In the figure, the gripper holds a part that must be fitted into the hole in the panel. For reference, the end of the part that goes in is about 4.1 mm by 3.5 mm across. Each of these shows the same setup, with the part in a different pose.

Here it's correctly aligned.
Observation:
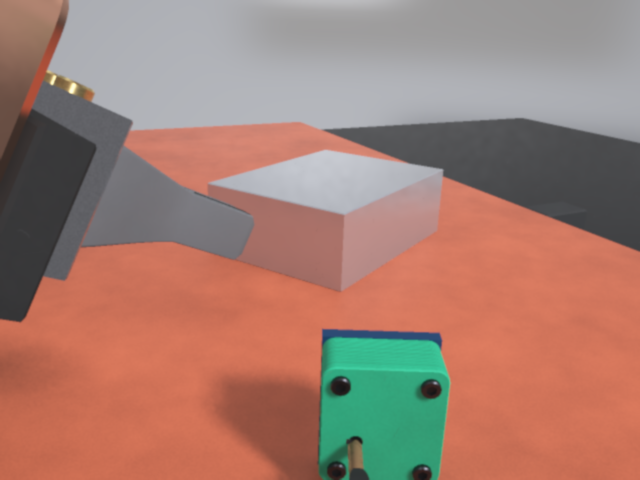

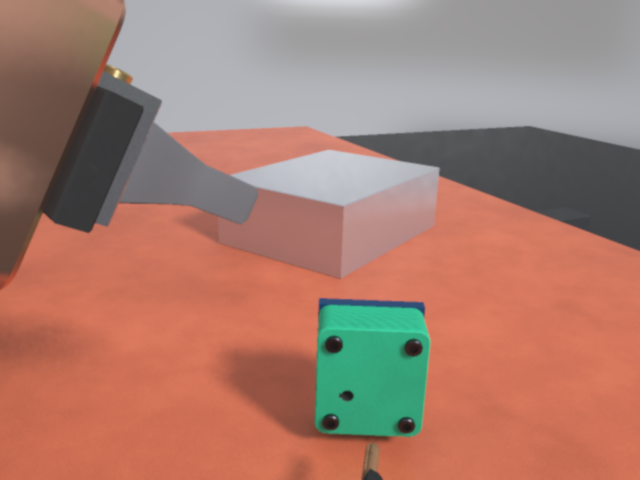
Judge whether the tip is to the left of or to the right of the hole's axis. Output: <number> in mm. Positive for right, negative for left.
+7.7
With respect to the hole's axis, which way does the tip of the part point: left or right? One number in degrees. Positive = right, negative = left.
+8
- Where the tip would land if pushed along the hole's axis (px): [370, 395]

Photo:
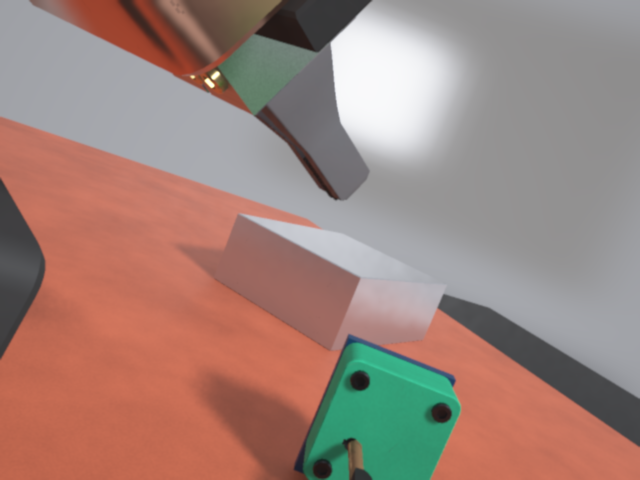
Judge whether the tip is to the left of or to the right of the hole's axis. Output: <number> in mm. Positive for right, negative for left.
+1.2
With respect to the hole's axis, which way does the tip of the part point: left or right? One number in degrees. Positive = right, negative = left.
-1
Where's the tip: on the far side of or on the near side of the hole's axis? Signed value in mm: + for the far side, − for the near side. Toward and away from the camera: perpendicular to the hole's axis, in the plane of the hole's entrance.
-1.2
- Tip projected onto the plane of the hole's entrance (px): [355, 440]

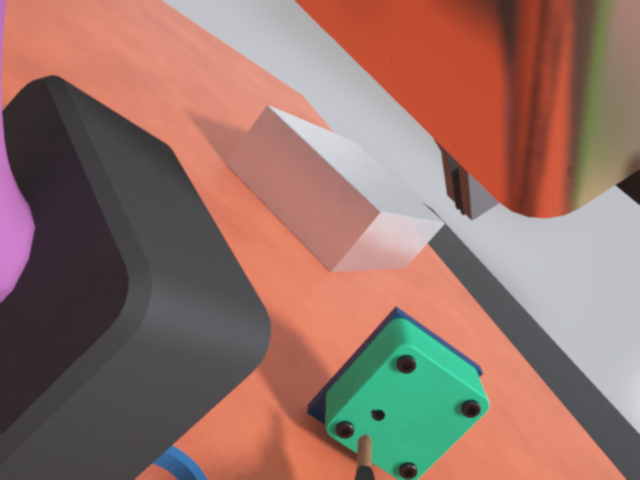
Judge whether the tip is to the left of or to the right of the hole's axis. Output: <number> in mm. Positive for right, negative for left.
-4.3
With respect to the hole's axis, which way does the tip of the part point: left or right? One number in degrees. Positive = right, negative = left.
+5
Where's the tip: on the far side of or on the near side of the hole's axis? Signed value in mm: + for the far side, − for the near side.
-0.9
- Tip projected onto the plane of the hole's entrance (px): [364, 414]
